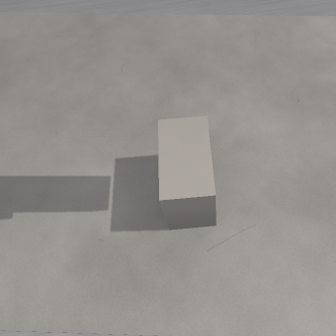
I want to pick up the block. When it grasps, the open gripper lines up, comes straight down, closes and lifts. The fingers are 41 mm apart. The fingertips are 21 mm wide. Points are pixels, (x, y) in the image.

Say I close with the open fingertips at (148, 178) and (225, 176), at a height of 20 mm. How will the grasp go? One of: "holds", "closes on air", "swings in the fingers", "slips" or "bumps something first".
holds
